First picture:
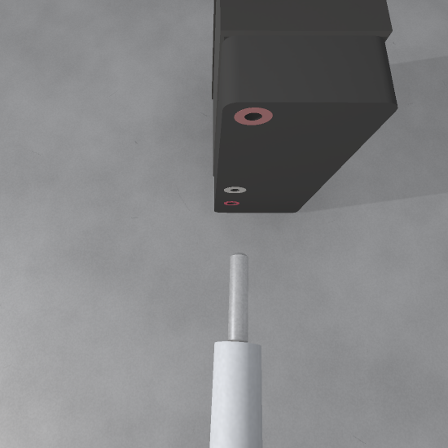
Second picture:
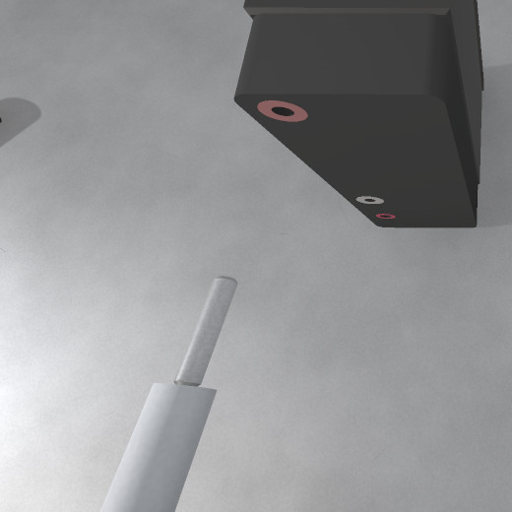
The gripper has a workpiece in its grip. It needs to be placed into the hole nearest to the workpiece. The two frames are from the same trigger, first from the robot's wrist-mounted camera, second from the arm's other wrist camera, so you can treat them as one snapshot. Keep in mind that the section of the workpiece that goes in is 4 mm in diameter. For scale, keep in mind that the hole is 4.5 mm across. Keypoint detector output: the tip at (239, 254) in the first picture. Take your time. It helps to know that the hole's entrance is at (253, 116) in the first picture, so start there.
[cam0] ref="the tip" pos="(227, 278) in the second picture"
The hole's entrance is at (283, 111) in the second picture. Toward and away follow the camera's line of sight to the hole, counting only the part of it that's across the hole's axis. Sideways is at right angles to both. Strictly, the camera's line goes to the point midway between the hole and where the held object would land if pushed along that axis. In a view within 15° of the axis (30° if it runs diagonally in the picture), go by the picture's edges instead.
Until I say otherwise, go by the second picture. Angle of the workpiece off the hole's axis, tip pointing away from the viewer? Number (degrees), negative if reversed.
8
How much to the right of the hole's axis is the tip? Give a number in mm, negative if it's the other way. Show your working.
Tip at (227, 278), hole at (283, 111)
Gap along the axis ≈ 34.0 mm
Pushed straight in, it lands at (263, 112)
Its miss has a component of 19.2 px to the left
Scale that way ≈ 5.33 px/mm
Offset = 19.2 / 5.33 = 3.6 mm
Answer: -3.6
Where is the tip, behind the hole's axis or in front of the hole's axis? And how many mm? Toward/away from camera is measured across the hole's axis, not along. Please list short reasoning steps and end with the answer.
The second picture: tip at (227, 278), hole at (283, 111)
The first picture: tip at (239, 254), hole at (253, 116)
Let g be the gap along the axis, d the offset away from the second picture's camera, and s the offset to the right in the second picture
s ≈ -3.6 mm
In the second picture it looks 32.0 mm out along the axis: 0.91 g + 0.41 d + 0.01 s = 32.0
In the first picture it looks -4.4 mm across the axis (right is positive): -0.6 d + 0.8 s = -4.4
Solving: g = 34.1 mm, d = 2.5 mm
Answer: Behind, 2.5 mm
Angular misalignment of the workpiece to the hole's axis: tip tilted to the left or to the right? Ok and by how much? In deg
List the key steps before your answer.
Tip at (227, 278)
30 mm back along its center line: (152, 475)
If it were straight, that would be at (185, 470)
The difference has a component of 32.0 px to the left
At about 7.75 px/mm, that's 32.0 / 7.75 = 4.1 mm
Its tail end leans asin(4.1 / 30) = 8° that way, so its tip points to the right
Answer: Right, 8°
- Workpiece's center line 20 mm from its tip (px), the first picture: (237, 355)
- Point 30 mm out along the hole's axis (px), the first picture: (258, 236)
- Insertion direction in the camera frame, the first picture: [0.01, -0.93, 0.36]
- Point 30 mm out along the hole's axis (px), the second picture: (254, 256)
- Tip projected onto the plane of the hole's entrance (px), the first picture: (235, 117)
